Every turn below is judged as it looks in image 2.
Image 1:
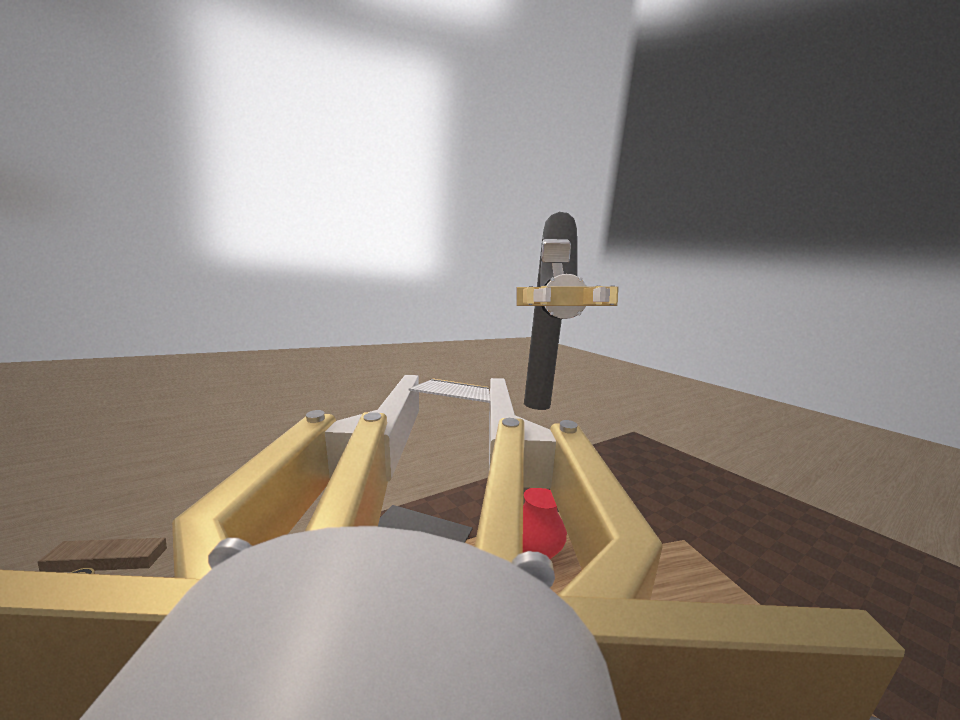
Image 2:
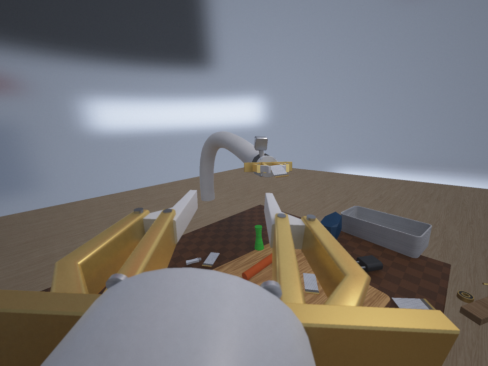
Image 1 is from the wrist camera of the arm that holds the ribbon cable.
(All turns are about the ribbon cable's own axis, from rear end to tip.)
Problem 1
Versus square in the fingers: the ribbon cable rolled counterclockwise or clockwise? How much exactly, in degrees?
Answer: counterclockwise, 6°
